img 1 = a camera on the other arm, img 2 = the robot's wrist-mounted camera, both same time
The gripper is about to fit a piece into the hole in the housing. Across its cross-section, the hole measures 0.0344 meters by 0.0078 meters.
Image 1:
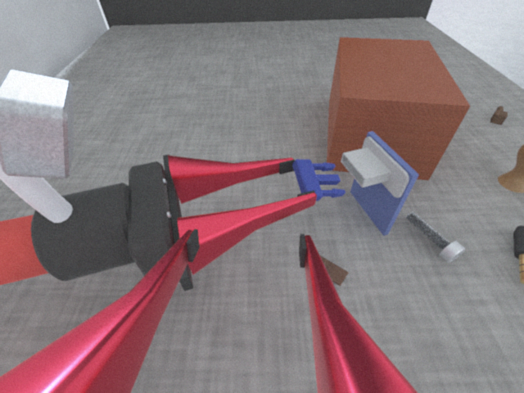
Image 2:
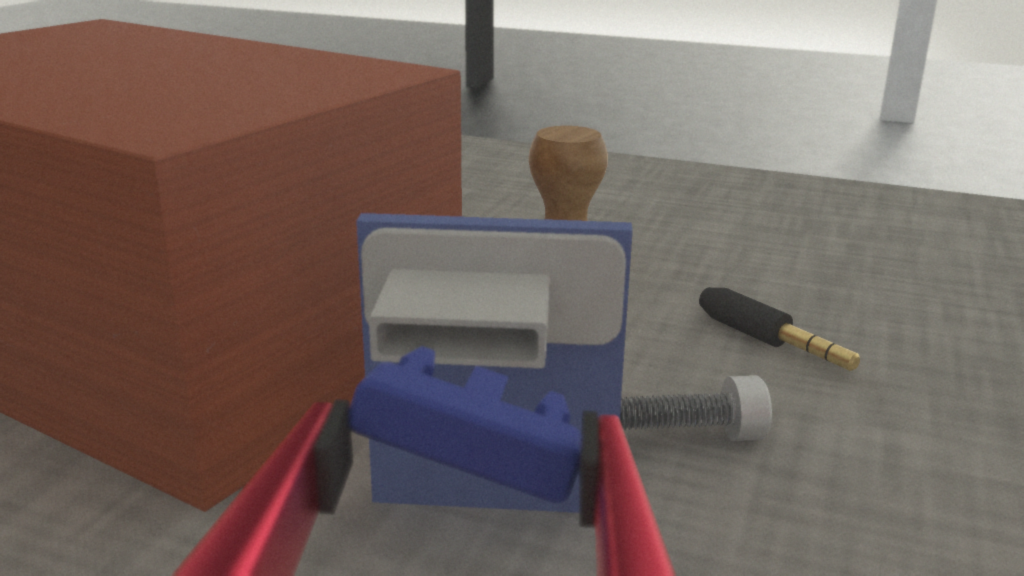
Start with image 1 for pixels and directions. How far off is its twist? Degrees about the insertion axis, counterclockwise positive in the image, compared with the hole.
-17
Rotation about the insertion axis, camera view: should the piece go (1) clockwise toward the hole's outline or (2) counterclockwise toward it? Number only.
2
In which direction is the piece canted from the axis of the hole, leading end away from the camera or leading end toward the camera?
away
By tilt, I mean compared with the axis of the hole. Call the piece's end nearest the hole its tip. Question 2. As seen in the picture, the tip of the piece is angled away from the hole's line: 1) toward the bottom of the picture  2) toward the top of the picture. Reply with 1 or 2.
1
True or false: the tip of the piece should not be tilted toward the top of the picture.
False
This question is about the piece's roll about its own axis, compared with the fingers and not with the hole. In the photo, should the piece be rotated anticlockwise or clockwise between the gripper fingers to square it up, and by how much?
It should be rotated 17° anticlockwise between the fingers.
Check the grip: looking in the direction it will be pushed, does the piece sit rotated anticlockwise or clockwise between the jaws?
It sits rotated clockwise between the jaws.
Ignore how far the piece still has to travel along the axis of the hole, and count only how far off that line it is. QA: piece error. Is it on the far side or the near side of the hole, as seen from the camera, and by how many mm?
Near side, 5.9 mm
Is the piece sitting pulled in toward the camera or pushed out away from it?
Pulled in toward the camera, 5.9 mm.
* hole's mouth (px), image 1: [352, 169]
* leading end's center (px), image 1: [337, 179]
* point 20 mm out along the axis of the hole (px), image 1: [332, 174]
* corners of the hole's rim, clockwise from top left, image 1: [343, 154], [363, 179], [361, 185], [341, 161]
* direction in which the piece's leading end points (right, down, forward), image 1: [0.92, -0.02, 0.38]
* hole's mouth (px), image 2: [457, 342]
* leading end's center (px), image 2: [487, 385]
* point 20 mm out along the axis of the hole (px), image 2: [445, 389]
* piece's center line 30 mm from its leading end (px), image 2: [468, 428]
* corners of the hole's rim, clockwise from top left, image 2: [376, 322], [538, 329], [537, 361], [377, 355]
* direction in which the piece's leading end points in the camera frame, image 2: [0.08, -0.13, 0.99]
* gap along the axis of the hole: 0.0188 m
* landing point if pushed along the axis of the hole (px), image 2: [495, 341]
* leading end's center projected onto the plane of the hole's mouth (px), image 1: [357, 174]
